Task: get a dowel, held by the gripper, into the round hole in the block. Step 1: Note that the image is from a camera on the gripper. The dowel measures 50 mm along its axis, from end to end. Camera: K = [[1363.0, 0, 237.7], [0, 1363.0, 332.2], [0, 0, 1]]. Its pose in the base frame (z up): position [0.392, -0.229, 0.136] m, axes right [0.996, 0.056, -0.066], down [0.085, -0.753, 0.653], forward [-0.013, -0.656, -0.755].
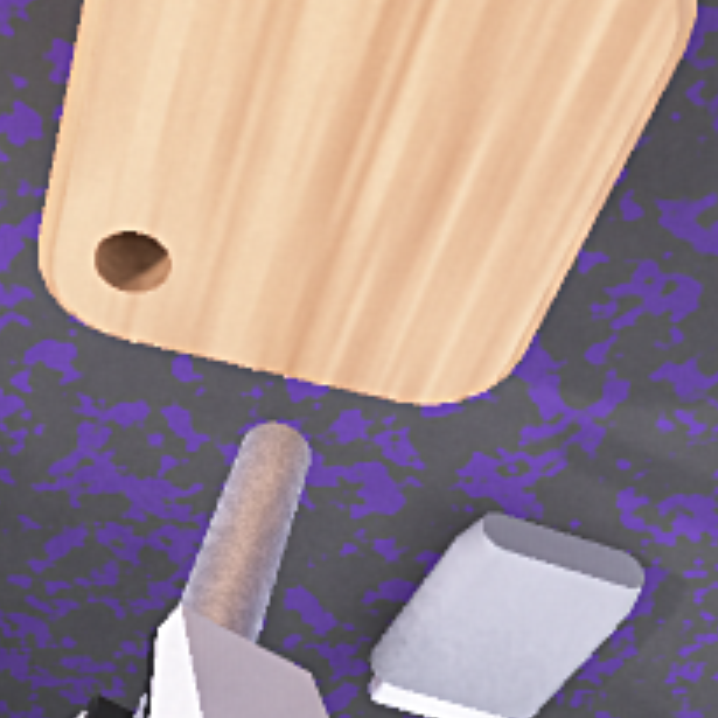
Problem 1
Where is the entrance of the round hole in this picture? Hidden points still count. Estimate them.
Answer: [132, 262]

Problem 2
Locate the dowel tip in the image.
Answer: [276, 449]

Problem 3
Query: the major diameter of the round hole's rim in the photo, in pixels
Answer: 78

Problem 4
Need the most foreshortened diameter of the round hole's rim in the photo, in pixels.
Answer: 60

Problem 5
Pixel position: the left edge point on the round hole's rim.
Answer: [93, 257]

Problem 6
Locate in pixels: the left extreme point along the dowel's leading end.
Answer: [249, 444]

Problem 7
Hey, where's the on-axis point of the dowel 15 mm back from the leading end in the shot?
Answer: [251, 525]

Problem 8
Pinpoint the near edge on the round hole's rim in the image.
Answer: [134, 231]

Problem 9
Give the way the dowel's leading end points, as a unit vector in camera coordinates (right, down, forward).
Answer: [0.20, -0.43, 0.88]

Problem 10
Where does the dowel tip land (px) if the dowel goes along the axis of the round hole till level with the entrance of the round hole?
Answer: [278, 422]

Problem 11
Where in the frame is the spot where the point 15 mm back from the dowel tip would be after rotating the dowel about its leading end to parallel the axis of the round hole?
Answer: [270, 554]

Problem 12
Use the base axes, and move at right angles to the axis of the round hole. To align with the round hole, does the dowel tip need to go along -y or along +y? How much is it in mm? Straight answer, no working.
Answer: 21.2 mm +y

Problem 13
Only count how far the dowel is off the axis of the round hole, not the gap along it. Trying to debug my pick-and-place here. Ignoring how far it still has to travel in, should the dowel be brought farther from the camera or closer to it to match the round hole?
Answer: Closer

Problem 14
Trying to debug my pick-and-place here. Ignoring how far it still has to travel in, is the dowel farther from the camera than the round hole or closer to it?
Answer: Farther

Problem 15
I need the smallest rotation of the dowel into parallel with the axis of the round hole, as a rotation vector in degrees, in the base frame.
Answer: [14, 9, 0]

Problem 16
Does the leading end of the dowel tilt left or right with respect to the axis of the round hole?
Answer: right

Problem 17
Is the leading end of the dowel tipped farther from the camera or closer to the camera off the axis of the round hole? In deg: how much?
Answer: 14 deg farther

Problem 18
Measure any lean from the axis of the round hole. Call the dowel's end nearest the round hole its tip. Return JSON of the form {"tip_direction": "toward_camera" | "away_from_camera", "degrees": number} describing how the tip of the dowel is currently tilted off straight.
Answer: {"tip_direction": "away_from_camera", "degrees": 14}

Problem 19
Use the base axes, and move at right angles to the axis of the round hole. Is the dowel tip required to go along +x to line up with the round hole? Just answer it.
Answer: no

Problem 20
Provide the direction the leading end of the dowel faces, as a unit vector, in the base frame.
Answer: [0.15, -0.24, -0.96]

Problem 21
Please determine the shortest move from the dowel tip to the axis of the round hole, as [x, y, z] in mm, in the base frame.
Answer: [-16.7, 21.2, 0.0]
